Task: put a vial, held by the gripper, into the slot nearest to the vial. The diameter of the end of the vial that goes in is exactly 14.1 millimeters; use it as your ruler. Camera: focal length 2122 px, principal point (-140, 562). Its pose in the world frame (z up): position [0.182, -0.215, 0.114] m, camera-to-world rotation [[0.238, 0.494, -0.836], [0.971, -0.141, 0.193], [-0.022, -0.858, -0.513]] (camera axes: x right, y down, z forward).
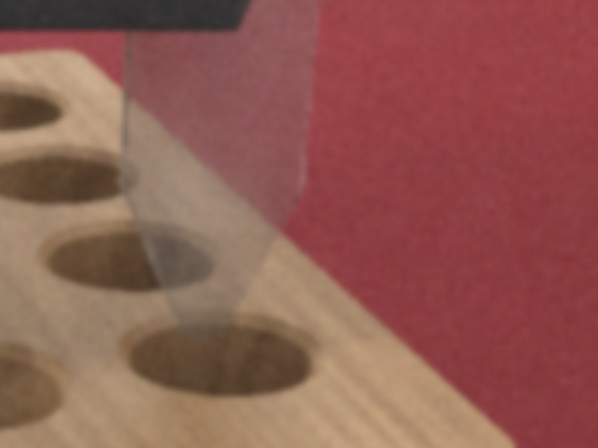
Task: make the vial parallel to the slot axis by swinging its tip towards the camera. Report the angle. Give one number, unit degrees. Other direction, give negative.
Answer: +2.1

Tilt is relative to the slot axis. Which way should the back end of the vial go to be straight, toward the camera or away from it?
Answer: Away from the camera, by 2.1°.

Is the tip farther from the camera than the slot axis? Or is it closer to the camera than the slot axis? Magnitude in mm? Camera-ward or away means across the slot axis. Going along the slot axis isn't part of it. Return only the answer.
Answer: 0 mm

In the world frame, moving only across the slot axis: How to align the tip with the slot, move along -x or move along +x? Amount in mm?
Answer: +x, 1 mm

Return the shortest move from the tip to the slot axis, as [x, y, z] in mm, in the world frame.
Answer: [0.8, 1.4, 0.0]

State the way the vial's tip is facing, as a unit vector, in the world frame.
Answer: [-0.03, 0.02, -1.00]

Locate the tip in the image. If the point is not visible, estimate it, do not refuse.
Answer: (201, 329)

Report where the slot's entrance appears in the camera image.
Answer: (220, 351)

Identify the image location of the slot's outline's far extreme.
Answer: (223, 313)

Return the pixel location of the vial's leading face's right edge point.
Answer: (223, 330)

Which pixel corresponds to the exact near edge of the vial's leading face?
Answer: (201, 339)

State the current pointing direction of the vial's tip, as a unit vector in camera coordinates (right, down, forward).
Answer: [0.03, 0.84, 0.54]

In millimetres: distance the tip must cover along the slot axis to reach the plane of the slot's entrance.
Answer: 2 mm

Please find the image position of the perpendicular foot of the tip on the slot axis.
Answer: (222, 331)

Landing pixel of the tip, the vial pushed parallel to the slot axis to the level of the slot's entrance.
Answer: (200, 349)

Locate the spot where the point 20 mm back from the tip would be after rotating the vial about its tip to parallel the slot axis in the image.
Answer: (217, 90)
